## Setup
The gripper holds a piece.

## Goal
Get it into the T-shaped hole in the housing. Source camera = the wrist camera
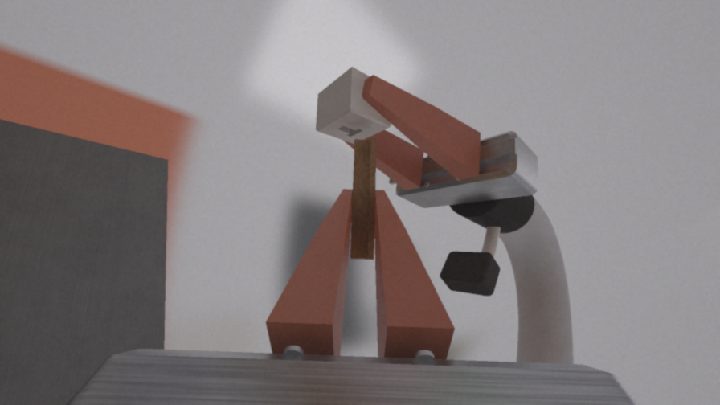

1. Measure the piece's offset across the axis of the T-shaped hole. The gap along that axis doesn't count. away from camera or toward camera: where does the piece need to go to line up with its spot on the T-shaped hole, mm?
away from camera, 5 mm

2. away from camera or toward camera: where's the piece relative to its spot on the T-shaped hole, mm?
toward camera, 5 mm

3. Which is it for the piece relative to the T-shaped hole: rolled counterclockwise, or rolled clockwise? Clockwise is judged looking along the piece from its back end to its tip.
counterclockwise

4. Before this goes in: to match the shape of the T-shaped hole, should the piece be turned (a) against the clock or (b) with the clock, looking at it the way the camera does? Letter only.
b

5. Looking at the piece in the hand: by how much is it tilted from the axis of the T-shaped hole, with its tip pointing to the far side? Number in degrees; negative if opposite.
0

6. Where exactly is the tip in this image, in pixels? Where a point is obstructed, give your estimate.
(365, 141)

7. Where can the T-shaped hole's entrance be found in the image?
(348, 130)

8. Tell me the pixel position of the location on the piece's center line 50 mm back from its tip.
(362, 214)

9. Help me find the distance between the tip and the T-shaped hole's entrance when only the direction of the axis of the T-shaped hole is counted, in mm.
9 mm

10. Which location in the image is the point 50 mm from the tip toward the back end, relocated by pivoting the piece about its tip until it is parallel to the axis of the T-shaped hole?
(362, 214)

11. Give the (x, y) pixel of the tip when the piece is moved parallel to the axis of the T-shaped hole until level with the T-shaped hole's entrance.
(365, 128)

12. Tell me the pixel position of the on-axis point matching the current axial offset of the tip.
(348, 143)
